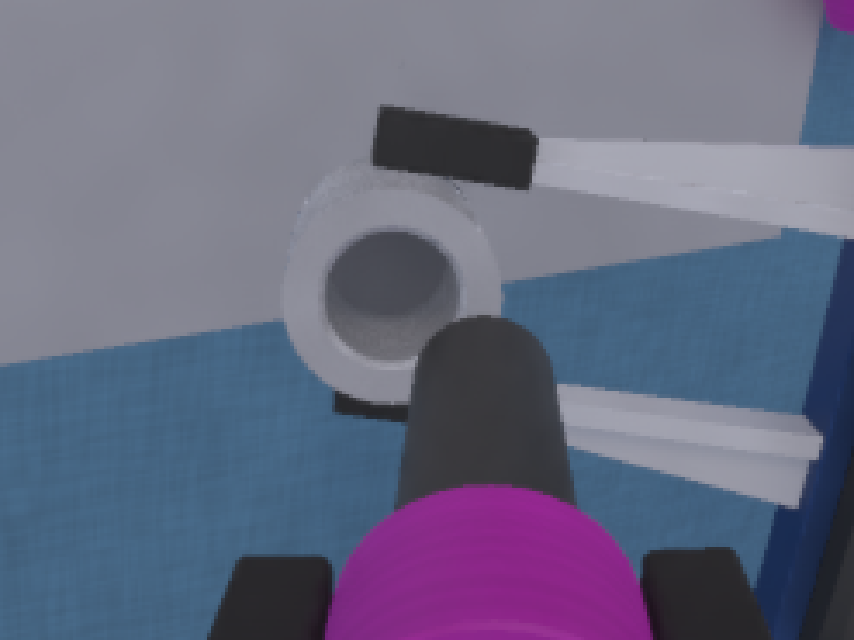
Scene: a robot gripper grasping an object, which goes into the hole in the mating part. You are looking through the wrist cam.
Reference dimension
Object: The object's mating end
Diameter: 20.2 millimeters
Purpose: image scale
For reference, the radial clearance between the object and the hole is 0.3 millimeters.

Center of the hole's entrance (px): x=392, y=299
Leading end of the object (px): x=483, y=383
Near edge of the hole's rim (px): x=377, y=234
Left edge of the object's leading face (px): x=414, y=396
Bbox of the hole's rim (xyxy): [324, 232, 459, 363]
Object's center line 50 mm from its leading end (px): x=486, y=533
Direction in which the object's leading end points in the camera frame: [0.01, -0.24, 0.97]
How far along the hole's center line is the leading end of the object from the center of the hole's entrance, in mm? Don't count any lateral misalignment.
Can't tell exactly from nearly end-on: probably 5 to 25 mm. A look from the side would settle it.
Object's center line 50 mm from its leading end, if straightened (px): x=529, y=530
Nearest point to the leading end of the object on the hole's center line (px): x=395, y=330
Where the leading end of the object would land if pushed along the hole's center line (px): x=472, y=348
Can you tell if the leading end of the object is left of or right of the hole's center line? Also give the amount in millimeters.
Right, 11 mm
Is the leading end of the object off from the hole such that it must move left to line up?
Yes
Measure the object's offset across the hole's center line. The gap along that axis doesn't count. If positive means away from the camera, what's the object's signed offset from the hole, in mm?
+10 mm
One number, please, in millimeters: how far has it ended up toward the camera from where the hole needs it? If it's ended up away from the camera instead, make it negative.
-10 mm
